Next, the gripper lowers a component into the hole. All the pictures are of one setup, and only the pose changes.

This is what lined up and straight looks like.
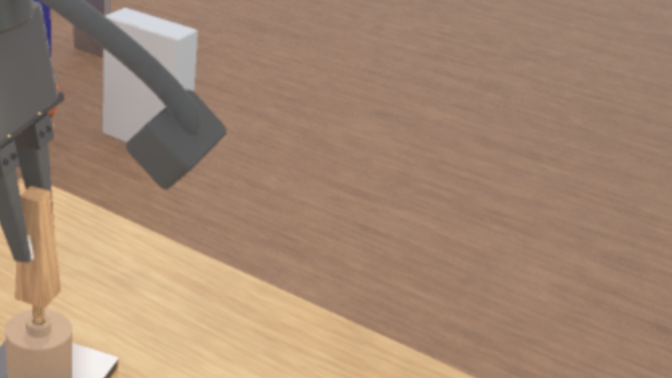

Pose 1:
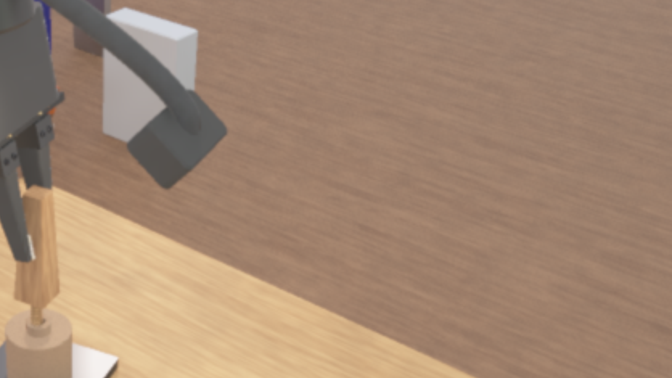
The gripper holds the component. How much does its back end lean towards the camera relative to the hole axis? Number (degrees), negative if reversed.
-2.2
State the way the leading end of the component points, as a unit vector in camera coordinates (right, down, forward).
[-0.03, 0.87, 0.50]

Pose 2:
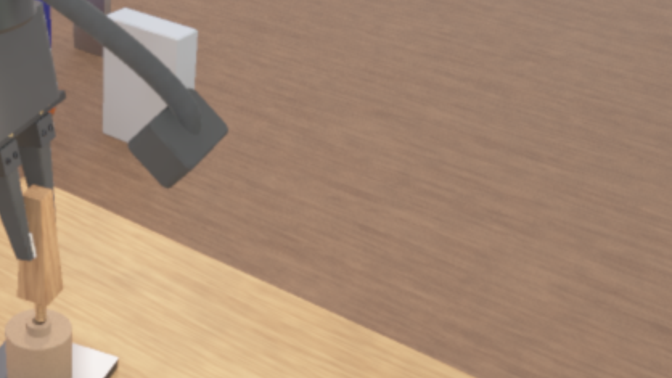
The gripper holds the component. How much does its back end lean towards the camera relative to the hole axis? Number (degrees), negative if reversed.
0.4
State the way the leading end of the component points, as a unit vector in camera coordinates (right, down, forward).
[0.00, 0.84, 0.54]
